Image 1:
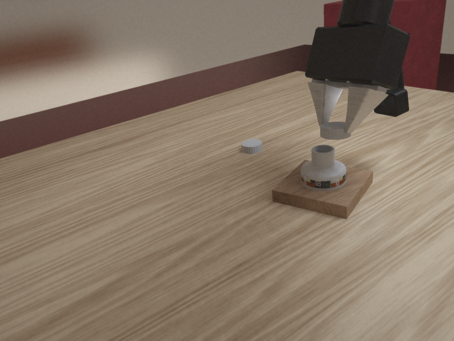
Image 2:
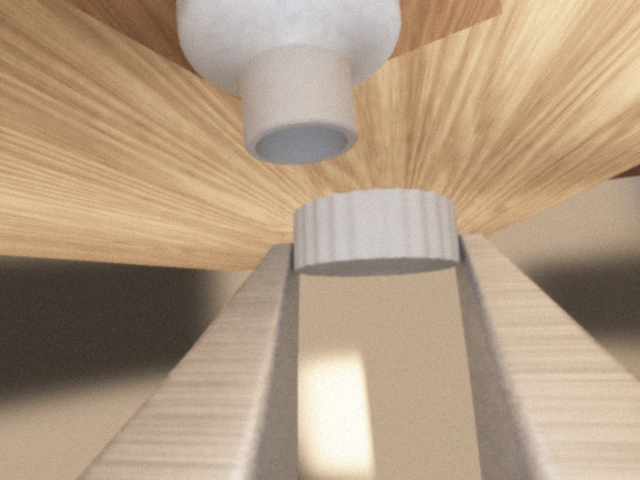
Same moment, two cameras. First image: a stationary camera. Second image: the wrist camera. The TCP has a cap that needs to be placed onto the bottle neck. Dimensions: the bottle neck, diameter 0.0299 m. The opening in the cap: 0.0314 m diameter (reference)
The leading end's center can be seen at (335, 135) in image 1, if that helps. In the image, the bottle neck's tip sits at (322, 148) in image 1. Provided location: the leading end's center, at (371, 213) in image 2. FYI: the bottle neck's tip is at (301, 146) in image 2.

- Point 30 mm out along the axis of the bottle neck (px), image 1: (322, 127)
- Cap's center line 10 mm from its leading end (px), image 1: (335, 127)
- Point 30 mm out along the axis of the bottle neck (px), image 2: (312, 259)
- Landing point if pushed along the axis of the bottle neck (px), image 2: (361, 128)
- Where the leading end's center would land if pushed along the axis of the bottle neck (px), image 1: (335, 151)

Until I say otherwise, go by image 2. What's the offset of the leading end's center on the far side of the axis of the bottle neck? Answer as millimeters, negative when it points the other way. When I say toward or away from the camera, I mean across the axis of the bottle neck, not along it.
-7

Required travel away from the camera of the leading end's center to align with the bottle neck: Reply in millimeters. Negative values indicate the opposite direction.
7

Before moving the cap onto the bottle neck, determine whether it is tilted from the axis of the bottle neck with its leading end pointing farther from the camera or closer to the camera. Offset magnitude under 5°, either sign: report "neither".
neither

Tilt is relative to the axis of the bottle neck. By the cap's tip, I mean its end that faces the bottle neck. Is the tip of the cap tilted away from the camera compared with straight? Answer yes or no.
yes

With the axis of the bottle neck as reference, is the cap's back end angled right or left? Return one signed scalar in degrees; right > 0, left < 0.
-4

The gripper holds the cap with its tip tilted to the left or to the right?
The tip is tilted to the right.

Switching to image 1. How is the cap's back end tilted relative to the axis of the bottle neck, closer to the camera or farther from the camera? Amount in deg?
5° farther
